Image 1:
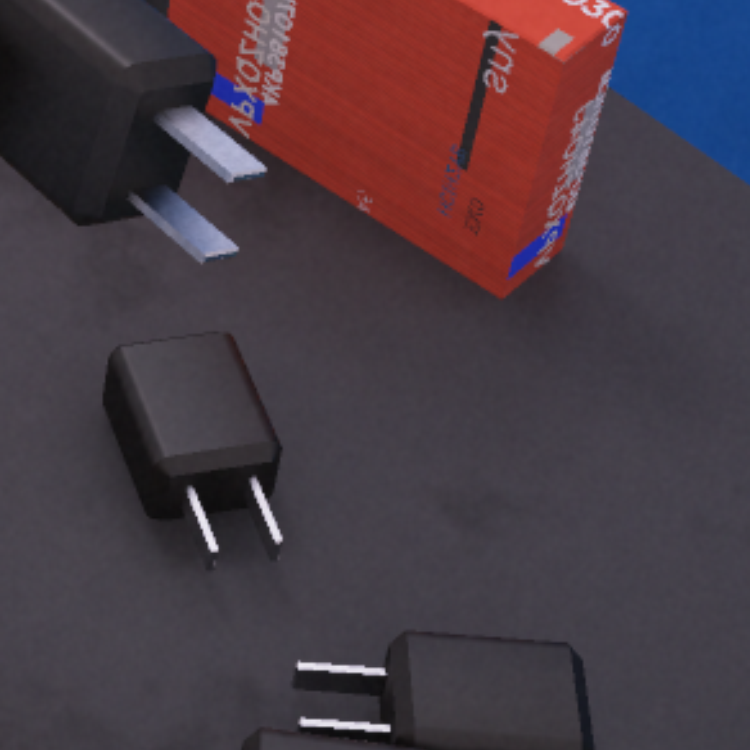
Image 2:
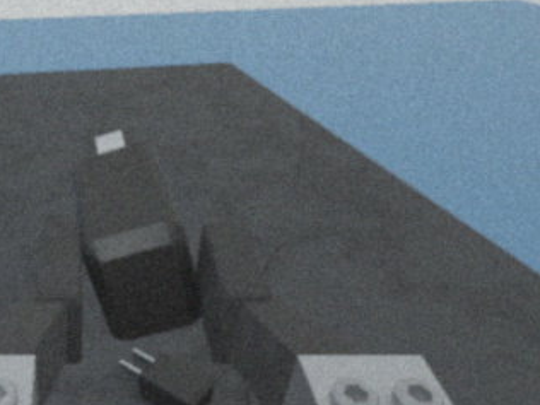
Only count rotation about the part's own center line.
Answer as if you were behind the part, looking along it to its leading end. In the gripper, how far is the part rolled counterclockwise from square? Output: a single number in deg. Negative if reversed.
17
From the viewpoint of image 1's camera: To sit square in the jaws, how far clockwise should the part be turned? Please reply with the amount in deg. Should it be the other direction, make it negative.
-17
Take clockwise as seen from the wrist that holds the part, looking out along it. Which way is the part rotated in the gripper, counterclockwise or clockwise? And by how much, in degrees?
17° counterclockwise
